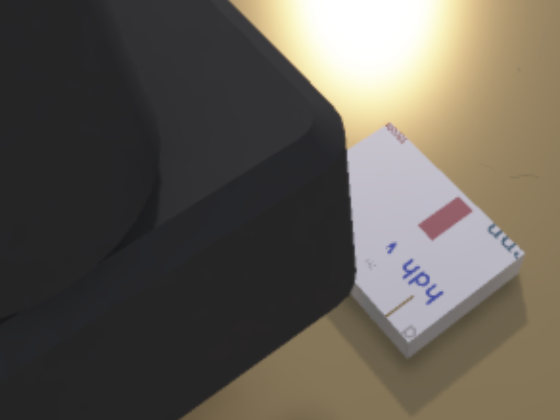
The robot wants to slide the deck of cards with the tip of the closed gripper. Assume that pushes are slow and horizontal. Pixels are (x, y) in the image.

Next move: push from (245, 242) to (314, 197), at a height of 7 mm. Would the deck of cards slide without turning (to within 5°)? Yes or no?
No
